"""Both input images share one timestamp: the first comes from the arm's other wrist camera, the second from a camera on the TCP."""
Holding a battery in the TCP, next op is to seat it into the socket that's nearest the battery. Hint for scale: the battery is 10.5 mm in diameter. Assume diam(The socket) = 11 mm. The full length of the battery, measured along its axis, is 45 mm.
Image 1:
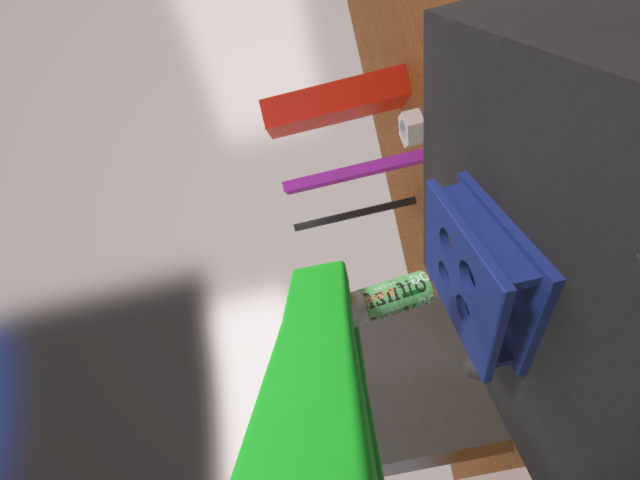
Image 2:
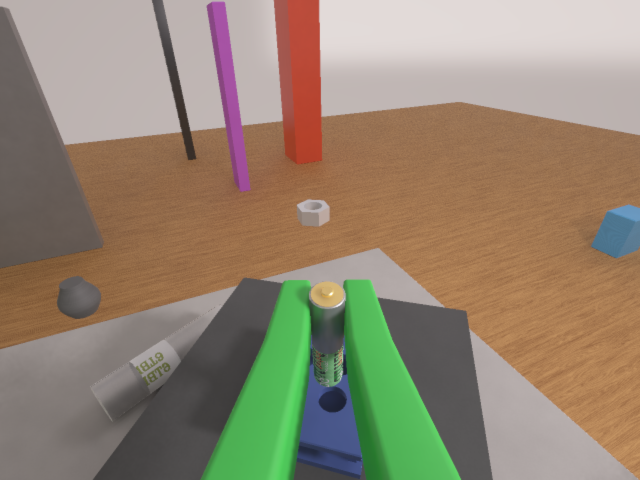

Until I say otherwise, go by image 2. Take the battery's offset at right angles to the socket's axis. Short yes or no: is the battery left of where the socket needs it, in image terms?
Yes

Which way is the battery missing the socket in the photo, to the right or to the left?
It's missing it to the left.

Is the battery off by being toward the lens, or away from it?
Away from the lens, 2.3 mm.

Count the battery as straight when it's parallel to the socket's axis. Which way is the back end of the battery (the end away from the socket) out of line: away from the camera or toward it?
Toward it

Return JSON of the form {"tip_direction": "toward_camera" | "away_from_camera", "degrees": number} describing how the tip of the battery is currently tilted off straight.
{"tip_direction": "away_from_camera", "degrees": 9}

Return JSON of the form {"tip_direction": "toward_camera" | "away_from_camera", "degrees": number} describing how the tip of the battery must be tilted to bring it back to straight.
{"tip_direction": "toward_camera", "degrees": 9}
